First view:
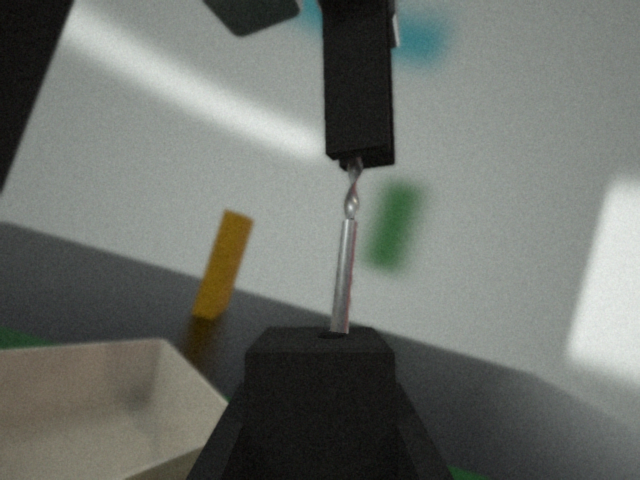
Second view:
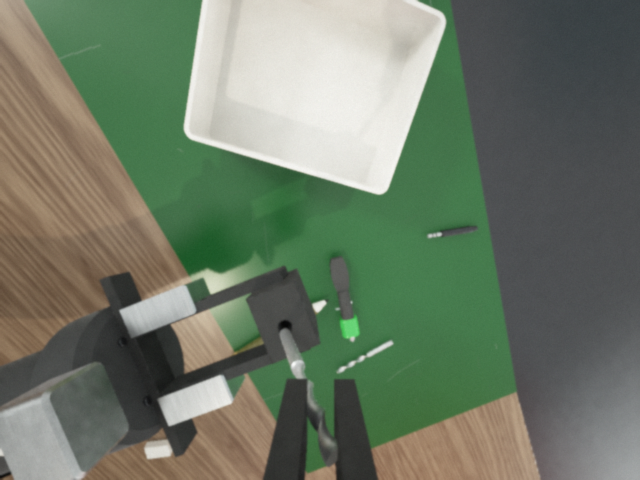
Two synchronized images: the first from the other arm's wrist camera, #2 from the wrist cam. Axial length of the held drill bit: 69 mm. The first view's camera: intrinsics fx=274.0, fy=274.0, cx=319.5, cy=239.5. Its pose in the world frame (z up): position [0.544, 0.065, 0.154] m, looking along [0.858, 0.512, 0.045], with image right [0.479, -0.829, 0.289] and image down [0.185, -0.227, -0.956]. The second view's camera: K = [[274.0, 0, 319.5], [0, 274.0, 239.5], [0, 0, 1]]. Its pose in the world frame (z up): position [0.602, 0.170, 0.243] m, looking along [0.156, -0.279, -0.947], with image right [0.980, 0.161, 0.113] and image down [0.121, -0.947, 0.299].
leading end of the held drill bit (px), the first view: (338, 334)
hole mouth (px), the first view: (329, 335)
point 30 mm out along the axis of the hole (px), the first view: (329, 221)
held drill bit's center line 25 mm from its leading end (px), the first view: (348, 241)
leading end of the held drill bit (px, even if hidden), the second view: (284, 333)
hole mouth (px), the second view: (285, 327)
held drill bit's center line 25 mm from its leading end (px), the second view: (295, 359)
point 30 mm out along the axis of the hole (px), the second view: (279, 355)
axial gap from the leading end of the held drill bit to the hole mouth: 0.6 mm
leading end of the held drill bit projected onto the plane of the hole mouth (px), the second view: (284, 333)
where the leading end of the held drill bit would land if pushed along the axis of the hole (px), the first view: (338, 336)
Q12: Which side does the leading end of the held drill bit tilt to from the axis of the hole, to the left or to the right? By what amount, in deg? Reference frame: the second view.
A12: 13° left
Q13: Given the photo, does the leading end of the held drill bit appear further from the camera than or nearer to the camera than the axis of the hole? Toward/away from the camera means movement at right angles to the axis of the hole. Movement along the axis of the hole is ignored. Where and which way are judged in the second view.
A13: further
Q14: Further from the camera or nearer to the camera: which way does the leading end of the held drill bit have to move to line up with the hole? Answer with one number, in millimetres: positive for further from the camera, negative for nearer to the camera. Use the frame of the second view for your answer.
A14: -2.6
